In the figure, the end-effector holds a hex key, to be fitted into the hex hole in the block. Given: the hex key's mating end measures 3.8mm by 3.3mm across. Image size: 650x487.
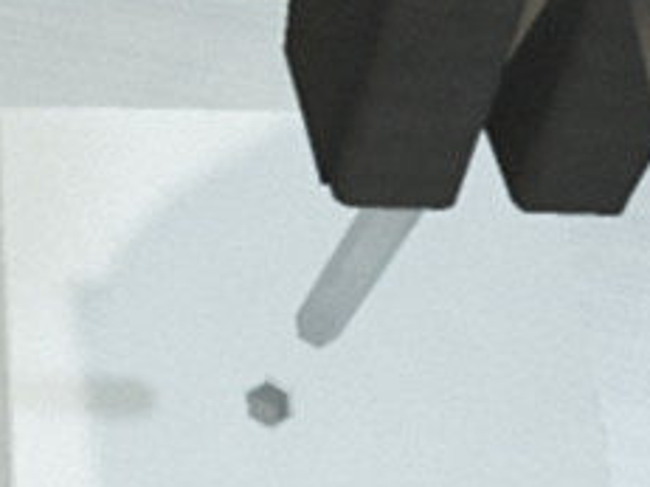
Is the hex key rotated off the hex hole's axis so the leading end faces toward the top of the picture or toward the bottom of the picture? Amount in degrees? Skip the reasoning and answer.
Down, 1 degree
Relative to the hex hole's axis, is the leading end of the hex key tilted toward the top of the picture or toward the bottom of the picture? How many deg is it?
Down, 1 degree
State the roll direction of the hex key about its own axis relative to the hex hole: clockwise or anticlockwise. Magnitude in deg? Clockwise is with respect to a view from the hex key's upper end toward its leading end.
Clockwise, 1 degree
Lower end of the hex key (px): [315, 327]
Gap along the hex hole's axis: 17.2 mm
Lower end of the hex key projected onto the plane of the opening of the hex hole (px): [263, 403]
